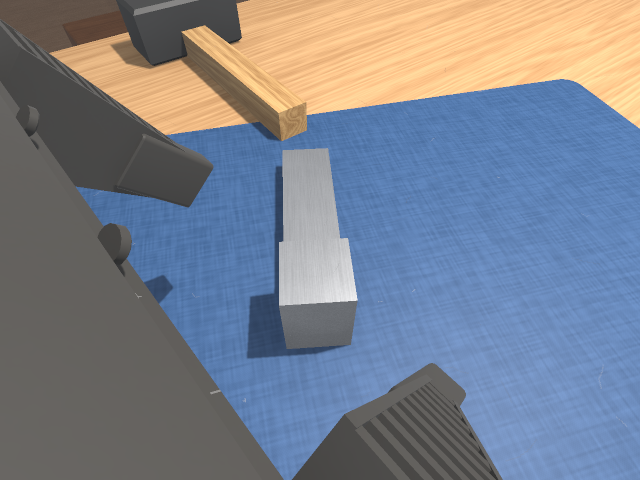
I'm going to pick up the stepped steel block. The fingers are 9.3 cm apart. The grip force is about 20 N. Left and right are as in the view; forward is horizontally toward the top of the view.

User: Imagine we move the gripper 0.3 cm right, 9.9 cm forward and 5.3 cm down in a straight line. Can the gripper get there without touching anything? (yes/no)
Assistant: no
